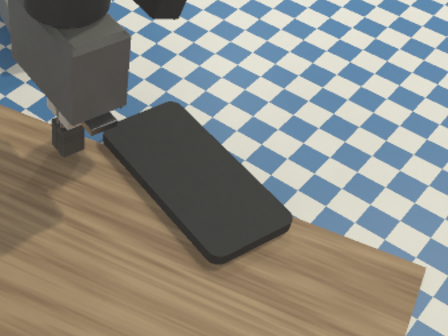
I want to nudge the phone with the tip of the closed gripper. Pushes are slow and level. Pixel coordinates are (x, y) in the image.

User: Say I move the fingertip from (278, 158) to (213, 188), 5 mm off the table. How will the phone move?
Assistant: It slides, and turns clockwise by about 15° (seen from above).
